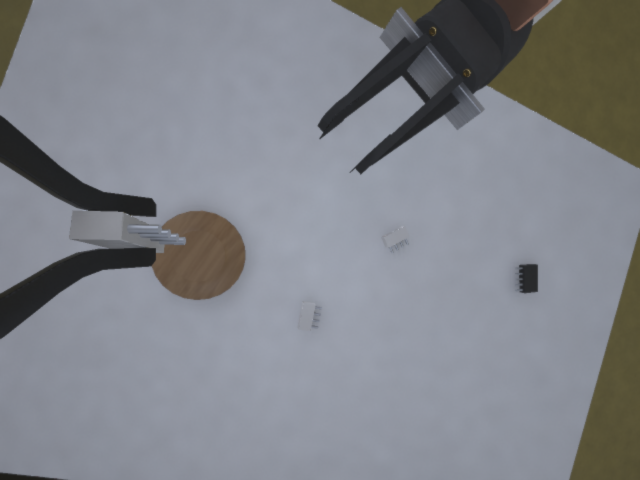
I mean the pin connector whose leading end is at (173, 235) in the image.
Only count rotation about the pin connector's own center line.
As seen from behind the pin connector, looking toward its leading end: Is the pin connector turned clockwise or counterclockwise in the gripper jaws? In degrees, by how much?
10 degrees counterclockwise
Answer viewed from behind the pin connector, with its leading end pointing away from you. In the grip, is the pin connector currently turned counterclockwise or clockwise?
counterclockwise
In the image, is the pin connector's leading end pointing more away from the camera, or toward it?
toward
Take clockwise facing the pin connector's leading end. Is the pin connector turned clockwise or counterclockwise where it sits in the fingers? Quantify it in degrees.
10 degrees clockwise
